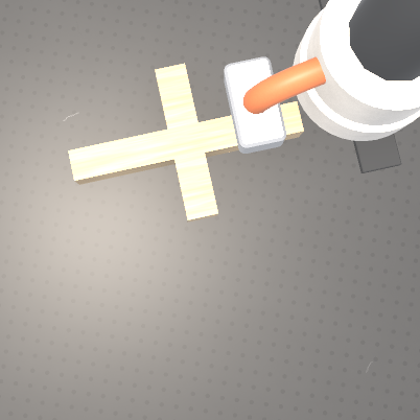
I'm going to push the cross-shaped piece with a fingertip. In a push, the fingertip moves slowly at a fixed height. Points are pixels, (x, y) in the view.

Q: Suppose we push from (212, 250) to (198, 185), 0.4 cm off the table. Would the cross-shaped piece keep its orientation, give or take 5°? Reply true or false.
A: true
